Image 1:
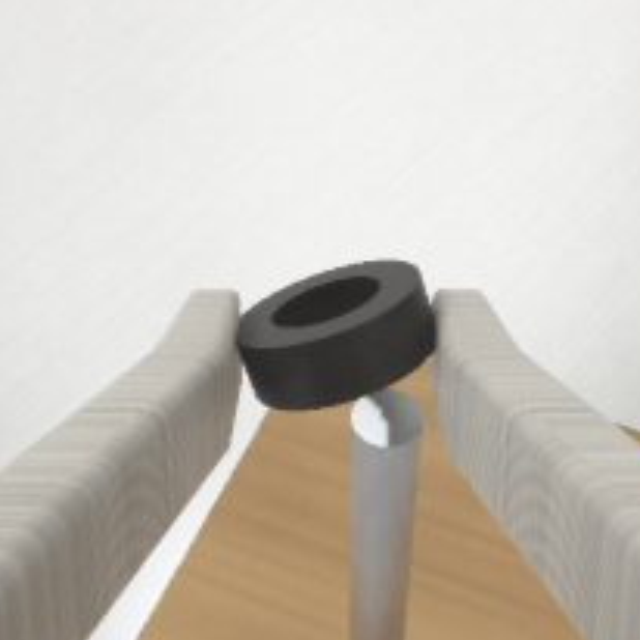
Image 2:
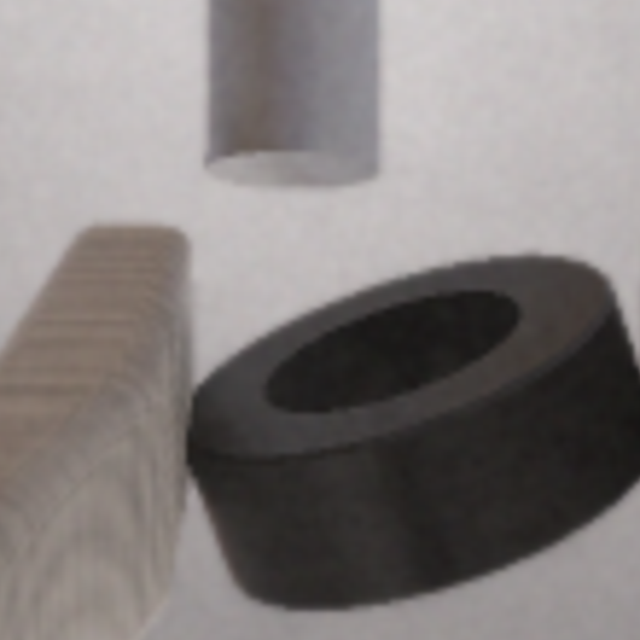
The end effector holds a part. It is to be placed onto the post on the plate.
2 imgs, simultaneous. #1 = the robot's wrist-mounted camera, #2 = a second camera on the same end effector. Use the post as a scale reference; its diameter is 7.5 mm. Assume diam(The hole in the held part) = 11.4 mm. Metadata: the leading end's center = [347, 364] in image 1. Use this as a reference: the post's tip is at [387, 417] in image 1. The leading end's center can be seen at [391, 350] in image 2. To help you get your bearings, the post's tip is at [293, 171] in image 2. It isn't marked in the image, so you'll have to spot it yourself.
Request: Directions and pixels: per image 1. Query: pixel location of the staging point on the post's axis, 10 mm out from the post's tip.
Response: [390, 357]

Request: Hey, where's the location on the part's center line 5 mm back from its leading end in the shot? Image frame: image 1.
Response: [332, 319]

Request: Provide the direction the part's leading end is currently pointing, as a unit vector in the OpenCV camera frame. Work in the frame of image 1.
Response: [0.31, 0.89, 0.34]

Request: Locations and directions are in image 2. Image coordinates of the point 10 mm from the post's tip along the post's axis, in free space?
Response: [291, 405]

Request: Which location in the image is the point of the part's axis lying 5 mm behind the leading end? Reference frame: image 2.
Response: [428, 455]

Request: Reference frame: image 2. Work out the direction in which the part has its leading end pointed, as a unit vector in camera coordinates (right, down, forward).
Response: [-0.31, -0.89, -0.32]

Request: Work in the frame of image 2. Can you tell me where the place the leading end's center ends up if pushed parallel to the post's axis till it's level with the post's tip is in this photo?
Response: [392, 177]

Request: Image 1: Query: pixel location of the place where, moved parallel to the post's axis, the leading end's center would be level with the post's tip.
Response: [347, 408]

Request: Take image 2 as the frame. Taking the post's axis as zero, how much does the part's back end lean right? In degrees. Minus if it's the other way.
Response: 19

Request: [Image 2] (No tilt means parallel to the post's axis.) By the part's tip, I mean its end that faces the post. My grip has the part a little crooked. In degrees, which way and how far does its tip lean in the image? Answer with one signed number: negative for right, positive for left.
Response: 19°

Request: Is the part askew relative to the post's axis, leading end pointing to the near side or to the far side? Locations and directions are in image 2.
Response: Near side

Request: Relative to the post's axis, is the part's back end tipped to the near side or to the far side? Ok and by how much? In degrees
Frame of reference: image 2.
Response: Far side, 29 degrees

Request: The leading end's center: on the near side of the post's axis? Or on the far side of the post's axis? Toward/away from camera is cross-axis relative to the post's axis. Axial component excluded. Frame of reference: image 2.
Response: Far side

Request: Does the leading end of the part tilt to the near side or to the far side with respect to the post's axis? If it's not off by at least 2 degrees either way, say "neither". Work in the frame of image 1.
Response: Near side

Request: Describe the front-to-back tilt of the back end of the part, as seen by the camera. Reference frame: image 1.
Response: Leaning away from the camera
